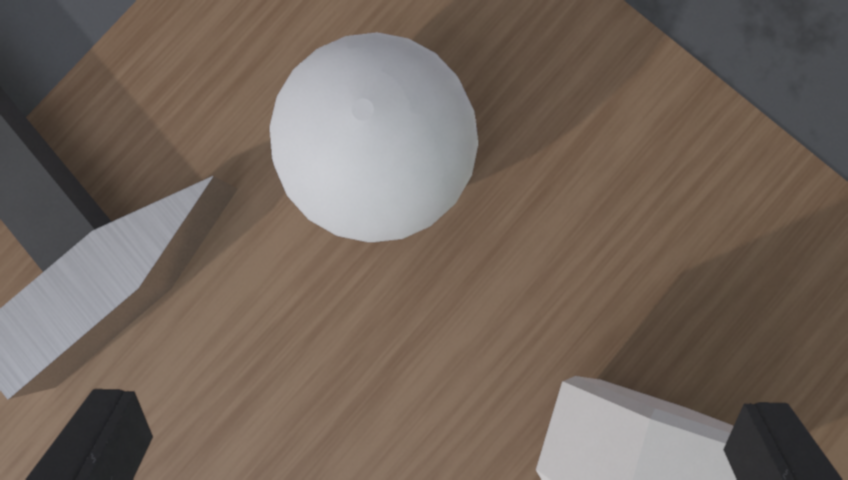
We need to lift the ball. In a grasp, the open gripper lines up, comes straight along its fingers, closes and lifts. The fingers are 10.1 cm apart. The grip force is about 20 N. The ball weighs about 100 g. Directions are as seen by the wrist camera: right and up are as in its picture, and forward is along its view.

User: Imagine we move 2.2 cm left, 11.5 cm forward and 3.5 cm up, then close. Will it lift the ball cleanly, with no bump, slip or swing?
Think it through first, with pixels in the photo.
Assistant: Open fingertips: [231, 226] and [509, 230]
Their height above the table: 1.9 cm
Way in: clear.
The fingers overlap it by 1.7 cm from their tips.
They only catch its edge, so the first finger pushes it aside.
Answer: No.
